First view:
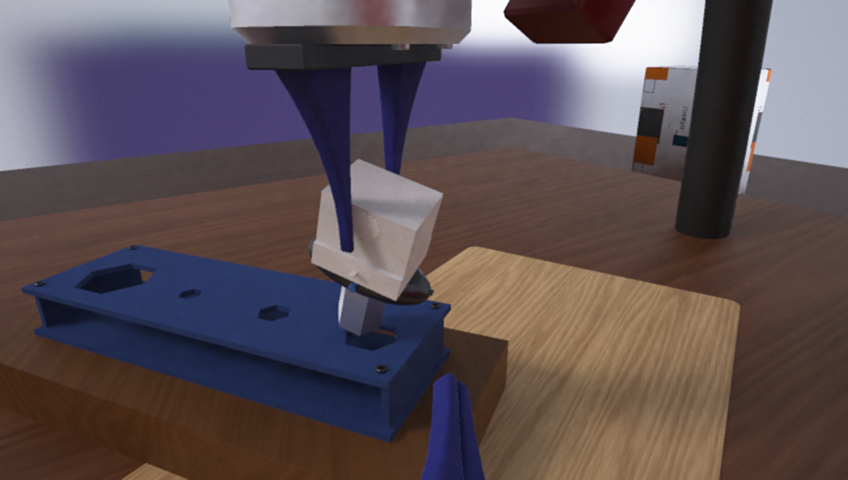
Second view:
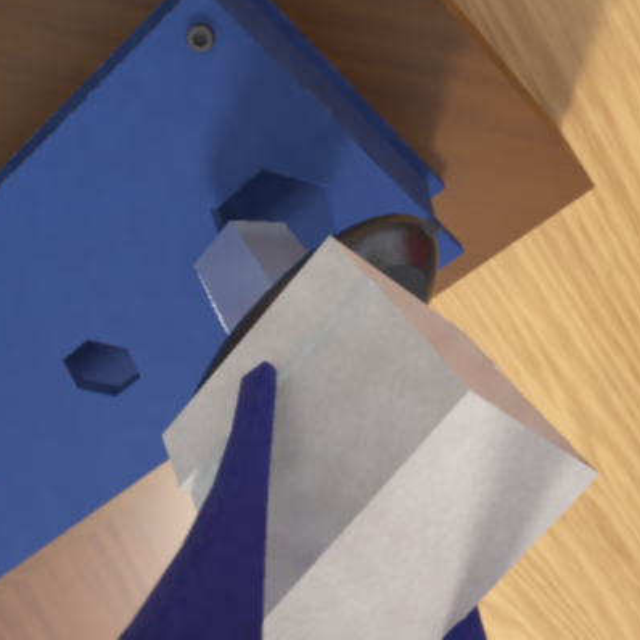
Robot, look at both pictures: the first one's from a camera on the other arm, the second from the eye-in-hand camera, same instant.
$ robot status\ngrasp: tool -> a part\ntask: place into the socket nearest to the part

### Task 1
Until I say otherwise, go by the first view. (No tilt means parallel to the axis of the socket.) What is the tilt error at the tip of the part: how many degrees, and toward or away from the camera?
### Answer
20° away from the camera

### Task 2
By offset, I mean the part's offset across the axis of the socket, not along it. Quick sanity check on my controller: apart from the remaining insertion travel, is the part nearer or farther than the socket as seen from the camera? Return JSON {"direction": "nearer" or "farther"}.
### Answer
{"direction": "farther"}

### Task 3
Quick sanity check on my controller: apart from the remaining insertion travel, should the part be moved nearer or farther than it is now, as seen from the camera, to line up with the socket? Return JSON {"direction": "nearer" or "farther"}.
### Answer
{"direction": "nearer"}

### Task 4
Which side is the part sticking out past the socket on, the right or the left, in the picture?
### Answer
left

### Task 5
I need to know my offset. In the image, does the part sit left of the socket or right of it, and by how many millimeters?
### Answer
Left of it, 5 mm

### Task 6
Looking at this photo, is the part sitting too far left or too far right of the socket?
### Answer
It's sitting too far left.

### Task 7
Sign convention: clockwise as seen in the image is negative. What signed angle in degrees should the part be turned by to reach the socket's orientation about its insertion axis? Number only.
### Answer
-3

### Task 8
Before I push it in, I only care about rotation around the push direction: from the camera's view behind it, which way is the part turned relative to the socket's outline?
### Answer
Counterclockwise

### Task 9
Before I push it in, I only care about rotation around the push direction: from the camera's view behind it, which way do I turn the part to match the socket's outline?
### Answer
Clockwise

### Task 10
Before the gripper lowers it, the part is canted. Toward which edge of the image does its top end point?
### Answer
Right

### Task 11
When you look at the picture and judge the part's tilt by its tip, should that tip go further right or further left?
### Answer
The tip should go further right.
